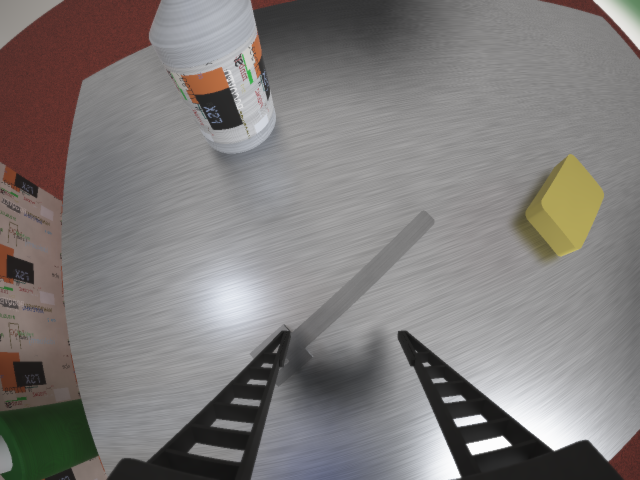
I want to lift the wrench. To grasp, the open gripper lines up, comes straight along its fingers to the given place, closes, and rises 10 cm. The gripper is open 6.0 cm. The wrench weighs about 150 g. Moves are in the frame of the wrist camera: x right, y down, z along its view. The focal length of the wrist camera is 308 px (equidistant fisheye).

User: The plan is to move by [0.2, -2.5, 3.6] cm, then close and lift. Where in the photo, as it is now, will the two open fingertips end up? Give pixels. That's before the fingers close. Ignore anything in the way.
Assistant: [297, 281] and [388, 281]

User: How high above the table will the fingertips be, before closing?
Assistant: 1.3 cm

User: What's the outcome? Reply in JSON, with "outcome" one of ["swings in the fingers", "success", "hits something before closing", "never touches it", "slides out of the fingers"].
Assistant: {"outcome": "never touches it"}

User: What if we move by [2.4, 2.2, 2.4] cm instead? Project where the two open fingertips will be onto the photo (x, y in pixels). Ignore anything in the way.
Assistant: [331, 354] and [421, 352]

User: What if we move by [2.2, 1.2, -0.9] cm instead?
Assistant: [331, 360] and [437, 356]

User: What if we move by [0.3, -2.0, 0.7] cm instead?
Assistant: [296, 297] and [400, 297]

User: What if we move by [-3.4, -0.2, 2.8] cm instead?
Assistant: [242, 316] and [334, 319]

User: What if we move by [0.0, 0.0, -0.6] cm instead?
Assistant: [289, 337] and [399, 337]

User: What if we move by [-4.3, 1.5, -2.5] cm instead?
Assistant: [204, 371] and [320, 380]
